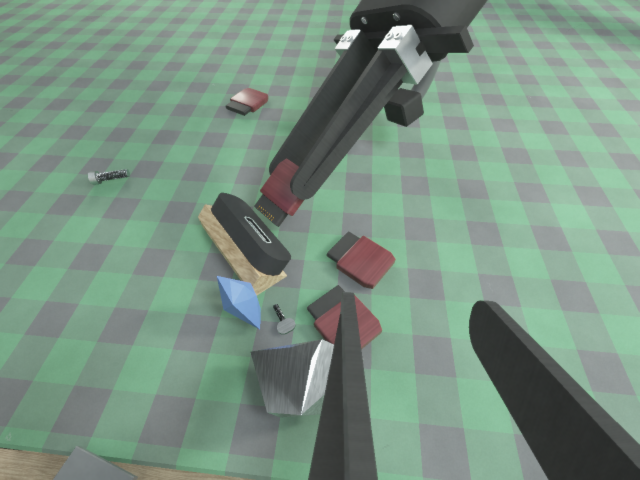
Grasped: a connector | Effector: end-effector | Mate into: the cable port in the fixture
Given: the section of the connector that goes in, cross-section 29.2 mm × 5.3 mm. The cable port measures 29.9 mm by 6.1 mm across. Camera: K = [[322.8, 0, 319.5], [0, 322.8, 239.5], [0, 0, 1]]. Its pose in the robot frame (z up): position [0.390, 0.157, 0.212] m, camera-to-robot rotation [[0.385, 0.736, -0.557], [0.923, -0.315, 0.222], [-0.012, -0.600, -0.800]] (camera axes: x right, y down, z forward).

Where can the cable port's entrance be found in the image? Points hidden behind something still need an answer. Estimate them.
(257, 229)

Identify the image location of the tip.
(266, 216)

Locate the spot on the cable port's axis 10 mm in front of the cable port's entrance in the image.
(264, 219)

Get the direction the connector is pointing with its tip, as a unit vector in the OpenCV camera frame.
[-0.60, 0.80, 0.08]

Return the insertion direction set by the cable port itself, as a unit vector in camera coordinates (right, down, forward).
[-0.56, 0.77, 0.30]

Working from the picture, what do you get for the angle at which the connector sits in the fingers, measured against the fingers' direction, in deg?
0

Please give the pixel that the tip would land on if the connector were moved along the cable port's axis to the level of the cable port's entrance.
(257, 229)

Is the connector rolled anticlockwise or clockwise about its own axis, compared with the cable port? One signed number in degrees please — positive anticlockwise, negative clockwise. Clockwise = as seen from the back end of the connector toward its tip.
0

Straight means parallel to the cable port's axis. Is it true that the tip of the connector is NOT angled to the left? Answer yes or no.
no

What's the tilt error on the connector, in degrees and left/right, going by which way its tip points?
3° left

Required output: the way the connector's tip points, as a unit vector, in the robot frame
[0.31, -0.78, -0.54]

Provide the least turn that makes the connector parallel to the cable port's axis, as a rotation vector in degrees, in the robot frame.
[10, 7, -4]

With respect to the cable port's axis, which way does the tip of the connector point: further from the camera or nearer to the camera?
nearer

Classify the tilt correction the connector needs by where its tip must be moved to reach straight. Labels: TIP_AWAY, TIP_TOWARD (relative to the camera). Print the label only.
TIP_AWAY

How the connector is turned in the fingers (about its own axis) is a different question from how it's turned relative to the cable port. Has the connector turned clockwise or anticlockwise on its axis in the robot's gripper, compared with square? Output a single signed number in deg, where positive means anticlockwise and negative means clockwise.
18

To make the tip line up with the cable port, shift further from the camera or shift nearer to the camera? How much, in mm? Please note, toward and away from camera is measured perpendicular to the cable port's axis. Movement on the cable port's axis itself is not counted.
0 mm
